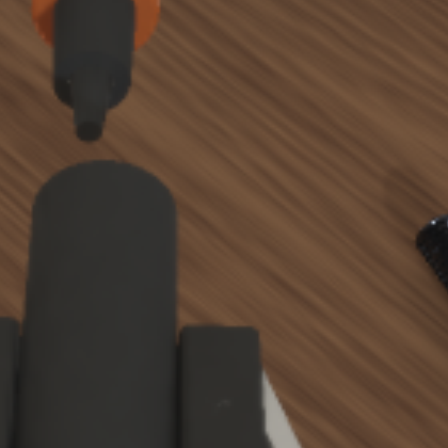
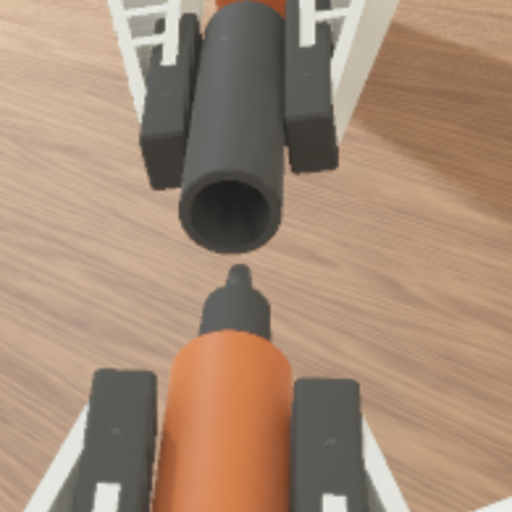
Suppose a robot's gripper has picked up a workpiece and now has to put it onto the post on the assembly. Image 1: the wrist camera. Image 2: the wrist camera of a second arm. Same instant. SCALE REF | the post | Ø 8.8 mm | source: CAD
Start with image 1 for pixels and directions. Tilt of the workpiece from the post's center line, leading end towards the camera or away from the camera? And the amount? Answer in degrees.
0 deg

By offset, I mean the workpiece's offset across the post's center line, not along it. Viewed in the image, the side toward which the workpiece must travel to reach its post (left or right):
Left

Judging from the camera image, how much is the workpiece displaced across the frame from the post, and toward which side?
1.8 mm toward the right
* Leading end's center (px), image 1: (104, 213)
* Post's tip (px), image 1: (88, 131)
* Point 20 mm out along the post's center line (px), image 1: (81, 275)
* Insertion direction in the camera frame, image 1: [0.10, -0.72, 0.69]
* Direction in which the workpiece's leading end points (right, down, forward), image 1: [0.10, -0.71, 0.69]
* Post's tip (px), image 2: (239, 272)
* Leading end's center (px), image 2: (229, 214)
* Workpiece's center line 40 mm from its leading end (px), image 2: (244, 64)
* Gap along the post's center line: 12.3 mm
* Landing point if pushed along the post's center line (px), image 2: (224, 270)
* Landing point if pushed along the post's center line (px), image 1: (107, 128)
